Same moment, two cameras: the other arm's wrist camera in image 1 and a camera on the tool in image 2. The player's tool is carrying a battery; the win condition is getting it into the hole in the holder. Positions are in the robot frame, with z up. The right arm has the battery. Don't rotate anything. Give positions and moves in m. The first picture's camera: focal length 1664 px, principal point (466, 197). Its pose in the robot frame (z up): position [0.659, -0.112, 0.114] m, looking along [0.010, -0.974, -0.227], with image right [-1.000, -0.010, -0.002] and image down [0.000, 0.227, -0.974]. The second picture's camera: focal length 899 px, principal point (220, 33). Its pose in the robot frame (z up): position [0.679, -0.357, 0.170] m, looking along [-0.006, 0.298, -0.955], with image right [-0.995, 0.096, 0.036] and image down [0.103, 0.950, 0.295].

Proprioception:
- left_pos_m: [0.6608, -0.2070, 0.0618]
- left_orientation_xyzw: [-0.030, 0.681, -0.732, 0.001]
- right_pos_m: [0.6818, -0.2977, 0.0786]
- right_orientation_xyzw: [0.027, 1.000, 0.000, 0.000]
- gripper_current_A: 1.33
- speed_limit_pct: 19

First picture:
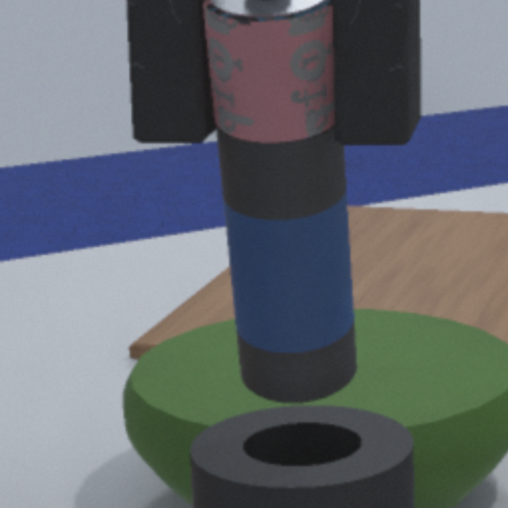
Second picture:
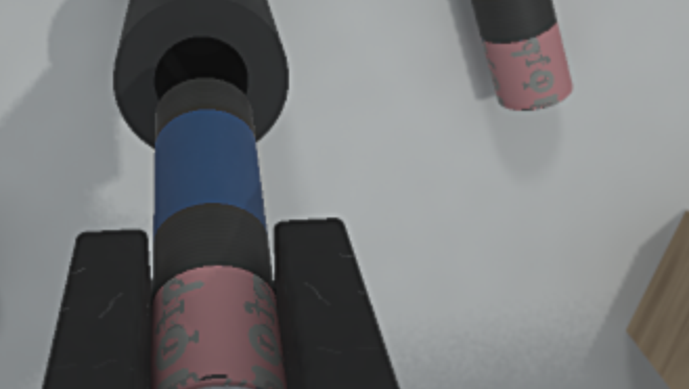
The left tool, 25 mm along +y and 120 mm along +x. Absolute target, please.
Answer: [0.7808, -0.1820, 0.0618]
